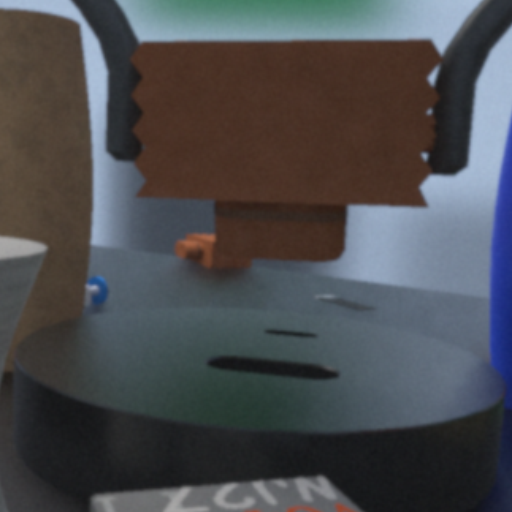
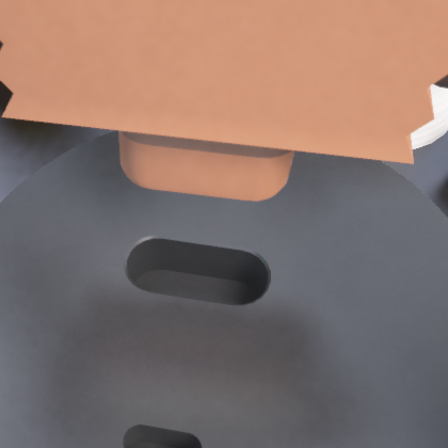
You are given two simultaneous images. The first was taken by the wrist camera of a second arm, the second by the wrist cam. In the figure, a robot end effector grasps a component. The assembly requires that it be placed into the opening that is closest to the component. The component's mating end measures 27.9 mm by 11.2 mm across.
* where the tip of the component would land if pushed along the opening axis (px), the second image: [198, 258]
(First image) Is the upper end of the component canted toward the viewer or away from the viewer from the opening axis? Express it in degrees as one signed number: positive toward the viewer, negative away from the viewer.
10
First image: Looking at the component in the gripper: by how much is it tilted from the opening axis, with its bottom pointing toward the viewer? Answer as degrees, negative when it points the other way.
-10
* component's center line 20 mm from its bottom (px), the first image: [281, 160]
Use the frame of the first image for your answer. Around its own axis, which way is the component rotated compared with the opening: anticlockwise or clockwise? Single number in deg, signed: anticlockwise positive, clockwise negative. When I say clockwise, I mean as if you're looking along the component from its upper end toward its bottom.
2
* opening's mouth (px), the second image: [196, 269]
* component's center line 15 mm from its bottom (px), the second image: [211, 87]
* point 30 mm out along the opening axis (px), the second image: [202, 169]
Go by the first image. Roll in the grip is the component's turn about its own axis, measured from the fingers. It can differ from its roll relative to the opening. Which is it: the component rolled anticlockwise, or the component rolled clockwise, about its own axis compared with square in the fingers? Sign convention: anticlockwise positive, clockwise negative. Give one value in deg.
-4
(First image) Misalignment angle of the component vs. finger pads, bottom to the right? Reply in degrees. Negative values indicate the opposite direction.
2
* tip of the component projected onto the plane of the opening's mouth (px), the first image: [271, 370]
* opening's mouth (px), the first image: [271, 367]
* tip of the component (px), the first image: [278, 253]
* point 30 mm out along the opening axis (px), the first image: [280, 233]
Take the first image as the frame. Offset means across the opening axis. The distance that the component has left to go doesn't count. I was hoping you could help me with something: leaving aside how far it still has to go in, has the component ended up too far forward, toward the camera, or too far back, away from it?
forward
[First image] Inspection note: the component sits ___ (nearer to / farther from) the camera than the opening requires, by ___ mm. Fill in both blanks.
Nearer to, 2.7 mm
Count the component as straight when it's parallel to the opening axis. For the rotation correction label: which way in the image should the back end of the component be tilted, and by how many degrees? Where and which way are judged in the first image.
Right, 2°
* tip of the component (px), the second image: [203, 172]
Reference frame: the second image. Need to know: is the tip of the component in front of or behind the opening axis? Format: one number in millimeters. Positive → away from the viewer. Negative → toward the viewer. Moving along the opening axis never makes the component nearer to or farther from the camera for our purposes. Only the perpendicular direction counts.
2.7
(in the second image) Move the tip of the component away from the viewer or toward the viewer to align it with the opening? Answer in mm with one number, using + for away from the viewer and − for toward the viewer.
-2.7
